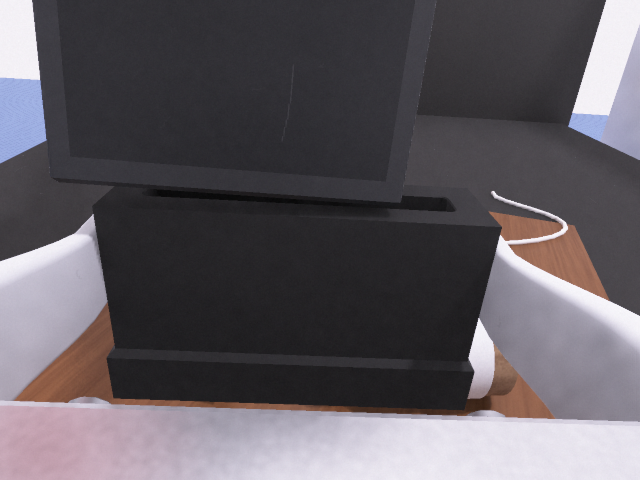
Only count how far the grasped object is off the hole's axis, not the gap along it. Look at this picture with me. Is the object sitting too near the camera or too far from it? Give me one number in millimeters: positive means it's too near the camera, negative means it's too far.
+8 mm
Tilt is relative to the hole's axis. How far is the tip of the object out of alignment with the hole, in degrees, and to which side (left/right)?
3 degrees, left
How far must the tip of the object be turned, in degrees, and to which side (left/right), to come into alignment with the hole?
3 degrees, right
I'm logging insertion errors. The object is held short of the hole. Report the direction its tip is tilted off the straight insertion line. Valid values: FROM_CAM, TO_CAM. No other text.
TO_CAM
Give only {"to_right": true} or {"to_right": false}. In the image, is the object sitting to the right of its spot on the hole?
{"to_right": false}
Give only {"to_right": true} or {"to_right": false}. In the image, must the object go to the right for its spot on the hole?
{"to_right": true}
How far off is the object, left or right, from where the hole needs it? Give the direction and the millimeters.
13 mm left
